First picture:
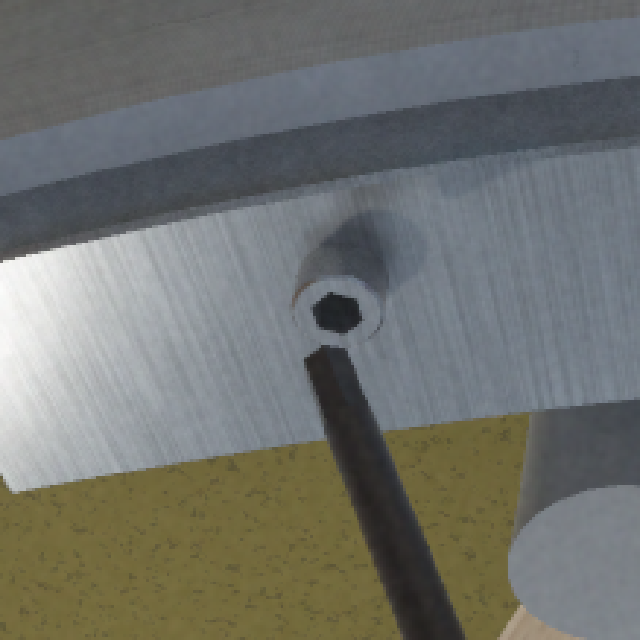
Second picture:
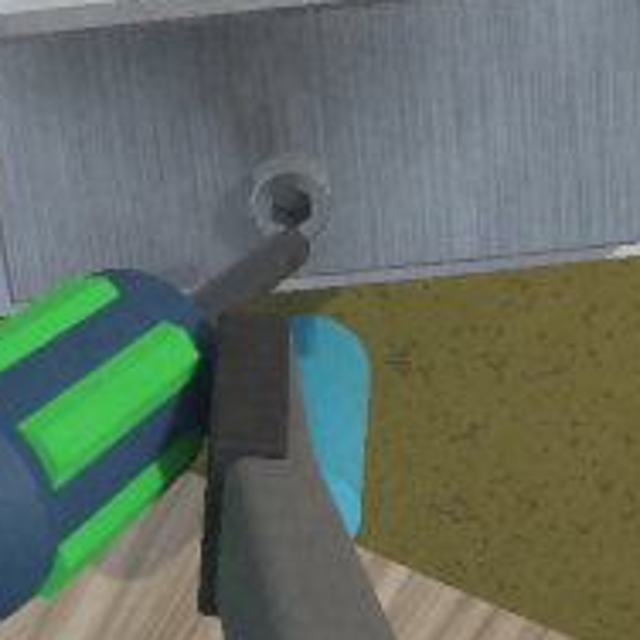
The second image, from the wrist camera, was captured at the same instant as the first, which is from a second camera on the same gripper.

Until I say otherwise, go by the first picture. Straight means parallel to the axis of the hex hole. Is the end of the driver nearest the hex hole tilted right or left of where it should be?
left

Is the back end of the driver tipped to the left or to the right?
right

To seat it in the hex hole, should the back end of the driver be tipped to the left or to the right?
left

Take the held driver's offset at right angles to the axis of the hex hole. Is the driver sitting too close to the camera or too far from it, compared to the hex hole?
Too close

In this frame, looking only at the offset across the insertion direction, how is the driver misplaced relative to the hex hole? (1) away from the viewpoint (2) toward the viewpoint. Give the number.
2

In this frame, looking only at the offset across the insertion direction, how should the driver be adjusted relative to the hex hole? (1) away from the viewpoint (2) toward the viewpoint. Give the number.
1

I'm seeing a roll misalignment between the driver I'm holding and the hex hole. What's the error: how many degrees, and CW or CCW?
9.7° CW
